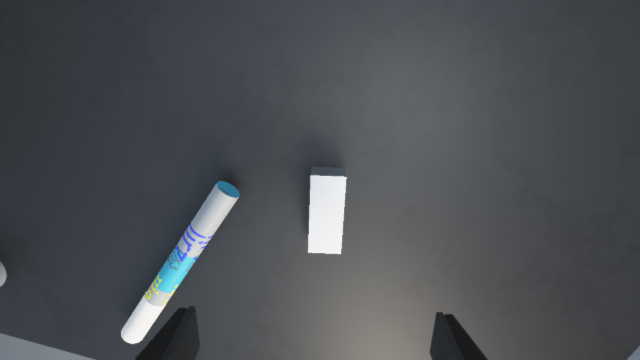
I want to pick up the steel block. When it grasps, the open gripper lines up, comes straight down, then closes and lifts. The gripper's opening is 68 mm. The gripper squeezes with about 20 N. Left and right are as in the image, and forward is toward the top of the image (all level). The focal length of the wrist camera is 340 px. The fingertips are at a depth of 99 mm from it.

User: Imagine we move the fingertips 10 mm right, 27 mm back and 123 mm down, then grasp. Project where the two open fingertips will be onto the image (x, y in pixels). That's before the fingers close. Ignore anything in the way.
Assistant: (282, 219) and (385, 221)

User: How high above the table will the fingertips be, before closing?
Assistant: 3 mm

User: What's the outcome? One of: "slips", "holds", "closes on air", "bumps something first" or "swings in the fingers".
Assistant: holds
